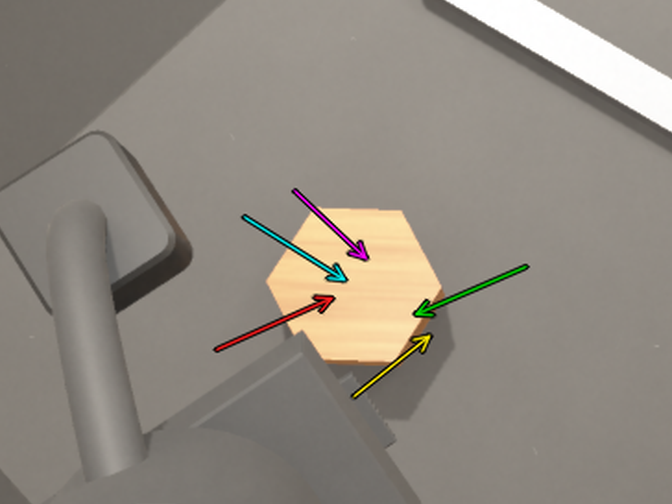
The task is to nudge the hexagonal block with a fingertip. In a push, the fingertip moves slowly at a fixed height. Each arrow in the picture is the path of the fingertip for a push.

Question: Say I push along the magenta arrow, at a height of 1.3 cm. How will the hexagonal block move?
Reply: It slides, and turns clockwise by about 20° (seen from above).
